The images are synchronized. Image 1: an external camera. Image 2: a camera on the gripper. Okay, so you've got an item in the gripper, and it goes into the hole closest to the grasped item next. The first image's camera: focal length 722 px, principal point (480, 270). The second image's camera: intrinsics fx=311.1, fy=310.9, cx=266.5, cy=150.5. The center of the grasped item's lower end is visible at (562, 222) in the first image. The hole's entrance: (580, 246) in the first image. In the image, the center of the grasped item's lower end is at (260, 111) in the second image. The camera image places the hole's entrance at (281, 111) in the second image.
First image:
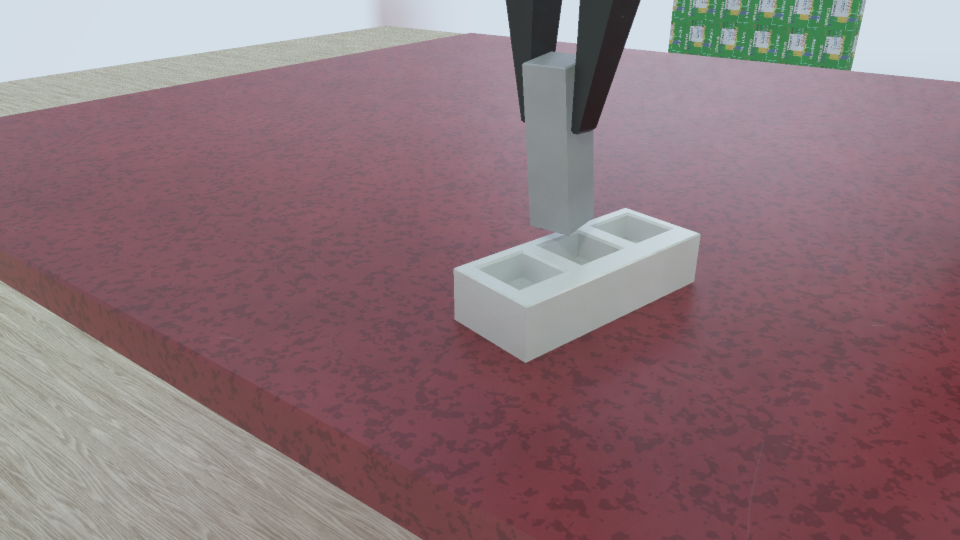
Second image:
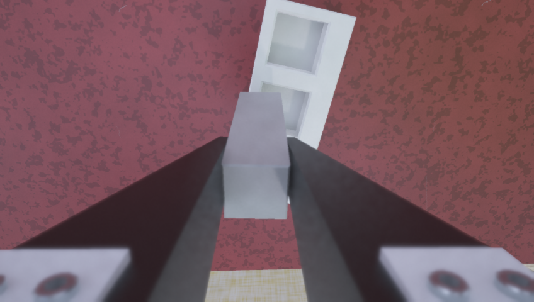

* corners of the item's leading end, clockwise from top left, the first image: (532, 226), (556, 209), (592, 218), (568, 235)
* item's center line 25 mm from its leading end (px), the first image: (560, 176)
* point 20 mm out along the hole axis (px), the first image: (582, 209)
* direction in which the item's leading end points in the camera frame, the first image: [0.08, 0.87, 0.49]
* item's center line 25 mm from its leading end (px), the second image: (259, 128)
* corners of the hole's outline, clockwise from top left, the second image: (262, 83), (310, 93), (298, 137), (253, 128)
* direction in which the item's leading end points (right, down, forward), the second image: [0.00, -0.47, 0.88]
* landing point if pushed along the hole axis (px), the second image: (260, 107)
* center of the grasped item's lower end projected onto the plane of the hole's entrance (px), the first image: (561, 238)

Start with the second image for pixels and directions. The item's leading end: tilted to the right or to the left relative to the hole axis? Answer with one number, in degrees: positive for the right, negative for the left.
+1.0

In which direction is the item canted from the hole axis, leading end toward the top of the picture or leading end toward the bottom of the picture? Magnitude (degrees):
5.9° up

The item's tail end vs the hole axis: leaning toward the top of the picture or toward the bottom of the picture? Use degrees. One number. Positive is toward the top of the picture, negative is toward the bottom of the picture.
-5.9

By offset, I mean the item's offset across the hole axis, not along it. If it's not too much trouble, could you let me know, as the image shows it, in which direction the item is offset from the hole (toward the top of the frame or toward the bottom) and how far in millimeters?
Toward the top of the frame, 3 mm

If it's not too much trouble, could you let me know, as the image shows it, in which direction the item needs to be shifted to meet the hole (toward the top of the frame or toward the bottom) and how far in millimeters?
Toward the bottom of the frame, 3 mm

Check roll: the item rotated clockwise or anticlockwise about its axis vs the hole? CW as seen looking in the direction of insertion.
anticlockwise
